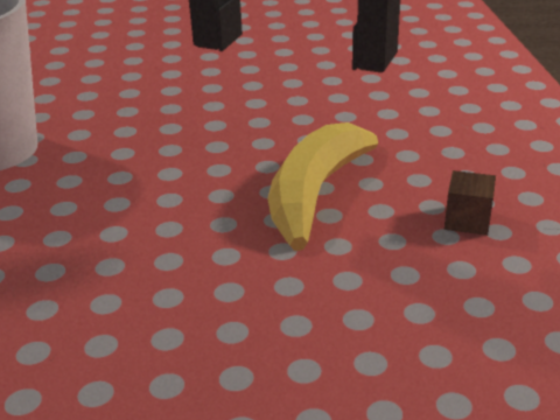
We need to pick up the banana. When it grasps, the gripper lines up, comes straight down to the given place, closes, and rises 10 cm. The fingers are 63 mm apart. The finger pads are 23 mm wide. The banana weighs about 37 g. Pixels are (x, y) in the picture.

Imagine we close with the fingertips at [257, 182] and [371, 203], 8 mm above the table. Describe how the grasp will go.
It's held firmly, and lifts cleanly.
